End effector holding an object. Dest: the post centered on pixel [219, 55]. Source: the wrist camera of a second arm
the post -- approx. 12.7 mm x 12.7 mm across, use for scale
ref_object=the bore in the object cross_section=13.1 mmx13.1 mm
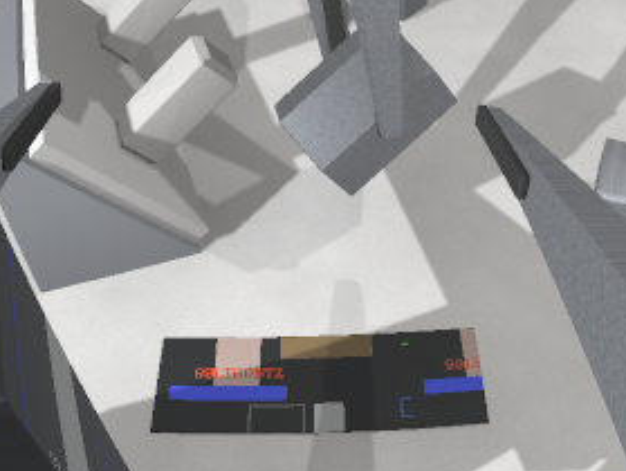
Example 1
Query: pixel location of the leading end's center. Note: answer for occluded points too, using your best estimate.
[311, 150]
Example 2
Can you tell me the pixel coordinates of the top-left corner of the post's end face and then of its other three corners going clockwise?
[199, 33], [228, 54], [239, 77], [208, 56]
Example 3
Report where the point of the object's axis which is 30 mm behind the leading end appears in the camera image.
[406, 64]
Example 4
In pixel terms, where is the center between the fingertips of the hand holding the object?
[366, 125]
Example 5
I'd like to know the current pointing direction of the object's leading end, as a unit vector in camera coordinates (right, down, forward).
[-0.73, 0.67, 0.11]
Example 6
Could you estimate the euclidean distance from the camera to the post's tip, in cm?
18.6 cm
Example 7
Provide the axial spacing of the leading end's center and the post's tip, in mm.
2 mm
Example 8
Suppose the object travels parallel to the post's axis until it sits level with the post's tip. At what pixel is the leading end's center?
[306, 155]
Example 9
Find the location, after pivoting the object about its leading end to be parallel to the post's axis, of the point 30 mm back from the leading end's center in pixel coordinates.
[405, 63]
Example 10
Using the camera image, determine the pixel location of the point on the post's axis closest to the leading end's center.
[224, 50]
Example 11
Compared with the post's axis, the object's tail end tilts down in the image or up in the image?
Down
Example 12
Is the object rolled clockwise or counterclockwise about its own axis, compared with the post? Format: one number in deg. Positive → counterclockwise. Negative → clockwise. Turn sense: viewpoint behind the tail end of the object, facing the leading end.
-24
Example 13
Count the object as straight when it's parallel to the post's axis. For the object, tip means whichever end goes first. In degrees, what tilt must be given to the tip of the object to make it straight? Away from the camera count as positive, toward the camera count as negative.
+8°
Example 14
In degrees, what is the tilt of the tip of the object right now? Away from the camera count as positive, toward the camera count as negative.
-8°
